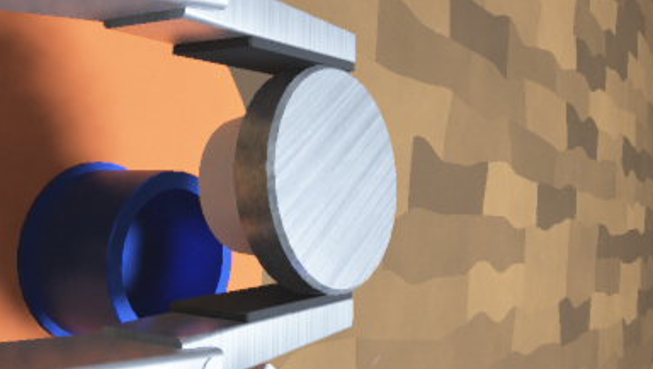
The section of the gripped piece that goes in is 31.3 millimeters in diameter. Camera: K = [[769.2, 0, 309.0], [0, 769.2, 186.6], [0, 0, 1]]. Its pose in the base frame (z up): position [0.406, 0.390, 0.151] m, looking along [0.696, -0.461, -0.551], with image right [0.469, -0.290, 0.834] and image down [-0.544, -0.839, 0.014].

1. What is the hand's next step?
Swing the gripped piece's rear end 4° down in the image and 2° away from the camera, pivoting on its leading end. Shift the gripped piece 16.7 mm down in the image. Then slide it straight in.

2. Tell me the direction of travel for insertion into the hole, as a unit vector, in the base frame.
[0.00, 0.00, -1.00]

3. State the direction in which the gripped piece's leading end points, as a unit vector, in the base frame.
[-0.01, -0.08, -1.00]

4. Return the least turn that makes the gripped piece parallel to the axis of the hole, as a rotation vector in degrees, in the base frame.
[5, -1, 0]

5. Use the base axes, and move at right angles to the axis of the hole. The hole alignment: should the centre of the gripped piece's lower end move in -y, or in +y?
-y

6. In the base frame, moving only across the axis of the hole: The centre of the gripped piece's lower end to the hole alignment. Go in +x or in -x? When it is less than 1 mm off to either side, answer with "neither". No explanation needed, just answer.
-x
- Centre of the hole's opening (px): (176, 260)
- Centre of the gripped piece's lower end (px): (245, 186)
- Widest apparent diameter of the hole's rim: 145 px
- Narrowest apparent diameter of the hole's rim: 100 px
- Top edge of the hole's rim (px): (180, 188)
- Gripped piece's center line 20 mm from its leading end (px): (324, 180)
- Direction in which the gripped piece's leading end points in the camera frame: [-0.81, 0.06, 0.58]
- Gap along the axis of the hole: 18.4 mm
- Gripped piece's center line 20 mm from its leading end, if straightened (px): (327, 187)
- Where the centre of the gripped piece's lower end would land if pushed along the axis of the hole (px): (179, 184)
